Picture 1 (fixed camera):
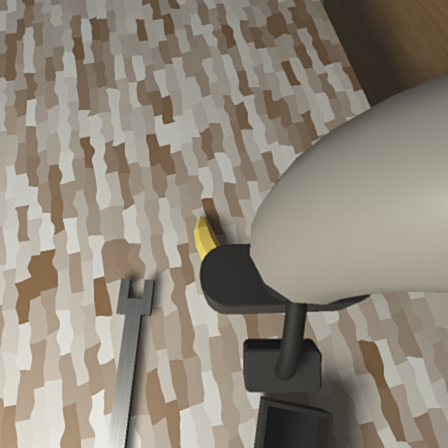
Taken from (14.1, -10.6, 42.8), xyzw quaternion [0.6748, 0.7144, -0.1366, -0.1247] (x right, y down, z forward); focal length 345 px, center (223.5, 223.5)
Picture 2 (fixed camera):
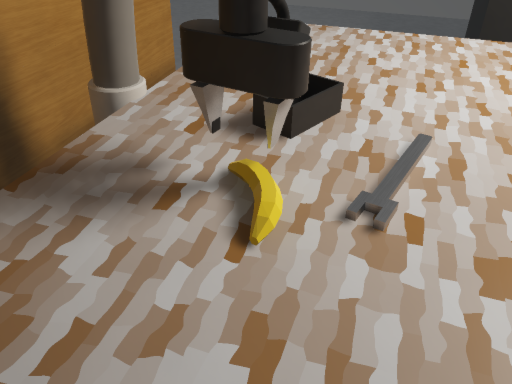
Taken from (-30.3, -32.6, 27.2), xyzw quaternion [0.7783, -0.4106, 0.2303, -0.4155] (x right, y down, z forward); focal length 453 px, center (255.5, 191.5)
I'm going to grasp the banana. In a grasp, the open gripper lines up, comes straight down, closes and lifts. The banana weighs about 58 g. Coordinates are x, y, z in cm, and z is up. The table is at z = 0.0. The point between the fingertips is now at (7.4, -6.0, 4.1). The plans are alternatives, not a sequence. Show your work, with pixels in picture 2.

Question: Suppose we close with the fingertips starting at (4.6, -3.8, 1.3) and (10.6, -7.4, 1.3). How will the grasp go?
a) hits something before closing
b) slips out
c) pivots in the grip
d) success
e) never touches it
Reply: Open fingertips: (212, 164) and (267, 153)
Their height above the table: 1.3 cm
Way in: clear.
The fingers overlap it by 0.3 cm from their tips.
They meet a corner or a slope.
That's too steep for friction to hold.
Answer: b

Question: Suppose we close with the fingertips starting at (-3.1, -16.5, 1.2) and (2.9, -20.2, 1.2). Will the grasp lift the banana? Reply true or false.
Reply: Open fingertips: (271, 241) and (336, 222)
Their height above the table: 1.2 cm
Way in: clear.
Between the pads: nothing. They close 0.9 cm to the side of it.
Answer: false

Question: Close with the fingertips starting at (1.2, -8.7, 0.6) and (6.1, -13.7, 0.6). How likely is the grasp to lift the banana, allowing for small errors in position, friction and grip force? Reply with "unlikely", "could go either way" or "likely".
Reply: Open fingertips: (229, 196) and (294, 191)
Their height above the table: 0.6 cm
Way in: clear.
The fingers overlap it by 1.9 cm from their tips.
Width at the pads: 3.0 cm
Once gripped, the pads press on it head-on.
Weight: about 58 g
Center of mass: (260, 191), 0.6 cm horizontally from the middle of where it's gripped
The pads can hold that.
Answer: likely

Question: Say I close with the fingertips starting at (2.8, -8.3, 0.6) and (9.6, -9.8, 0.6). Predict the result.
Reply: Open fingertips: (235, 188) and (280, 166)
Their height above the table: 0.6 cm
Way in: clear.
The fingers overlap it by 1.9 cm from their tips.
Width at the pads: 3.2 cm
Once gripped, the pads press on it about 10° from head-on.
Weight: about 58 g
Center of mass: (260, 191), 3.5 cm horizontally from the middle of where it's gripped
The pads can hold that.
Answer: It's held firmly, and lifts cleanly.

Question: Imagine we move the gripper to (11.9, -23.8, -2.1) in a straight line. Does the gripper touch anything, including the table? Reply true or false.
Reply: Path of the gripper's tip: (243, 138) to (398, 216)
Height above the table: 4.1 cm to -2.1 cm
After 10.8 cm, a finger hits the wrench at (360, 192).
Answer: true

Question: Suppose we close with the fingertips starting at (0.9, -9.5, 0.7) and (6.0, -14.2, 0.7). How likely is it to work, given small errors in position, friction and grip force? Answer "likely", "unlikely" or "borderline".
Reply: Open fingertips: (234, 199) and (298, 192)
Their height above the table: 0.7 cm
Way in: clear.
The fingers overlap it by 1.8 cm from their tips.
Width at the pads: 2.9 cm
Once gripped, the pads press on it head-on.
Weight: about 58 g
Center of mass: (260, 191), 0.6 cm horizontally from the middle of where it's gripped
The pads can hold that.
Answer: likely
